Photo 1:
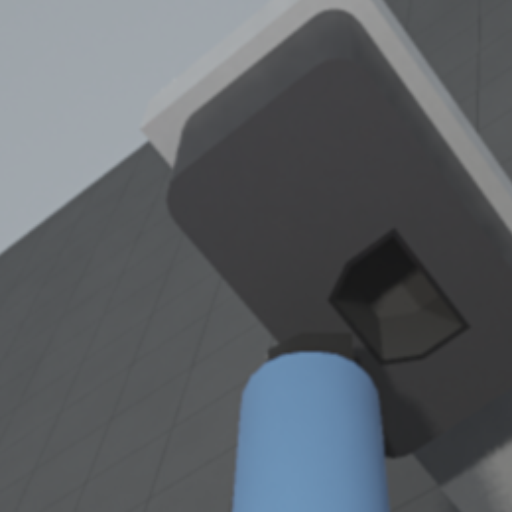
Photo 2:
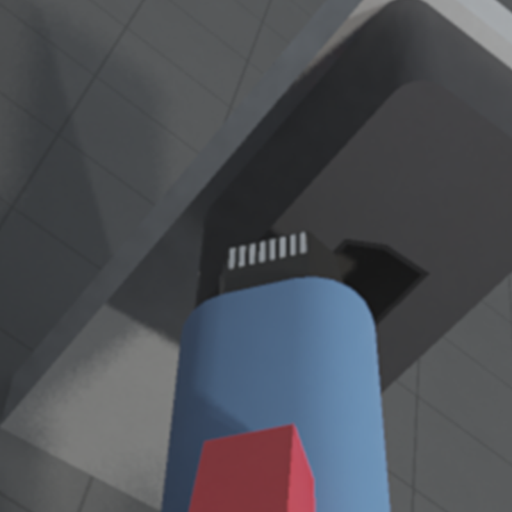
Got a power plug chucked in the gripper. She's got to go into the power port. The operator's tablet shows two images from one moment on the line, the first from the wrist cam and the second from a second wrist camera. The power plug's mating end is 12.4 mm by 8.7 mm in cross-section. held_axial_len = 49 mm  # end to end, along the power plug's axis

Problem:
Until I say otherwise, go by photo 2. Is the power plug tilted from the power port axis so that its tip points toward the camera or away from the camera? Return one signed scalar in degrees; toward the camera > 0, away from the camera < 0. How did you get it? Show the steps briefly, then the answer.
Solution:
If it were straight, the power plug would be seen about 35° from end-on
It's seen about 35° from end-on
Its tail end leans 35 - 35 = 0°
=> 0

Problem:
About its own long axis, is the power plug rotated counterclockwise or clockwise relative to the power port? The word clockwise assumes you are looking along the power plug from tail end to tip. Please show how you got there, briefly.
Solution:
Across its tip, its midline runs from [222, 284] to [336, 259]
Matched to the power port, that would run from [243, 309] to [316, 232]
So it's rolled about 37° clockwise
=> Clockwise

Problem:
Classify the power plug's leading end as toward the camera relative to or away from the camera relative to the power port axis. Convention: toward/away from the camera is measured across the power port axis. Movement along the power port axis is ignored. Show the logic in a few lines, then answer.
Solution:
Photo 2: tip at [279, 272], power port at [353, 291]
Photo 1: tip at [310, 385], power port at [393, 306]
Let g be the gap along the axis, d the offset away from photo 2's camera, and s the offset to the right in photo 2
s ≈ -8.0 mm
In photo 2 it looks -2.5 mm out along the axis: 0.59 g + 0.81 d + 0.04 s = -2.5
In photo 1 it looks -9.8 mm across the axis (right is positive): 0.93 d + 0.37 s = -9.8
Solving: g = 6.4 mm, d = -7.4 mm
=> Toward
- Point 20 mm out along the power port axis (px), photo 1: [404, 391]
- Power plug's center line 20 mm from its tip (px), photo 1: [310, 482]
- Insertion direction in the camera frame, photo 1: [-0.01, -0.55, 0.83]
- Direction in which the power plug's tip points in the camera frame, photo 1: [-0.01, -0.55, 0.83]
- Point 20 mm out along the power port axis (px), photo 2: [360, 408]
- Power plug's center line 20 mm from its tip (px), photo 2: [277, 396]
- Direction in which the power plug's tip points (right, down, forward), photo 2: [0.00, -0.61, 0.79]
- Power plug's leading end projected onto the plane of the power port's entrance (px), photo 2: [279, 237]
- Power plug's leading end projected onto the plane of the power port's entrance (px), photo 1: [309, 358]
